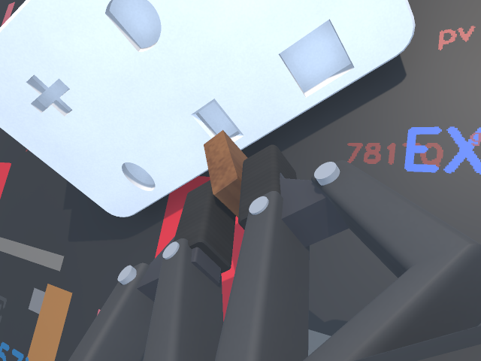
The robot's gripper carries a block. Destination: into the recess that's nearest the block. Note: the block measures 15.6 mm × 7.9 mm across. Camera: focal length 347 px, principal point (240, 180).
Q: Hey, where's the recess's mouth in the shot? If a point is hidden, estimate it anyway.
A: (218, 125)

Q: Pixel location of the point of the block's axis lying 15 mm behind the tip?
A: (235, 178)

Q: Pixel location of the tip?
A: (227, 152)

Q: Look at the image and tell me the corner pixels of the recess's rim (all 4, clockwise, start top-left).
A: (195, 115), (213, 102), (239, 135), (222, 146)

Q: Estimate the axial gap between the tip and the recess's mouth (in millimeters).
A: 21

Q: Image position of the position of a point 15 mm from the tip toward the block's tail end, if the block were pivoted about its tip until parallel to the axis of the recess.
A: (226, 180)

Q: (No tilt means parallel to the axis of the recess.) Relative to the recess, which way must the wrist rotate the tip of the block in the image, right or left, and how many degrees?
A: Right, 10 degrees

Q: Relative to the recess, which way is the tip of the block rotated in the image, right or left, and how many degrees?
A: Left, 10 degrees

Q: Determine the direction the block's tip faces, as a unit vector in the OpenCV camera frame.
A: [-0.18, -0.57, 0.80]

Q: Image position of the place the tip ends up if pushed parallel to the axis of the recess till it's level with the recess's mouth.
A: (229, 122)

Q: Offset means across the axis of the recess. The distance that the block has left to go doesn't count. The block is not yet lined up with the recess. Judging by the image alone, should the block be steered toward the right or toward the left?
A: Toward the left

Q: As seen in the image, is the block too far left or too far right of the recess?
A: Too far right

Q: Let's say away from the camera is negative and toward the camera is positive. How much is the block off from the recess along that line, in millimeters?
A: +1 mm

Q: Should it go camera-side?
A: No.

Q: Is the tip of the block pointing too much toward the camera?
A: No
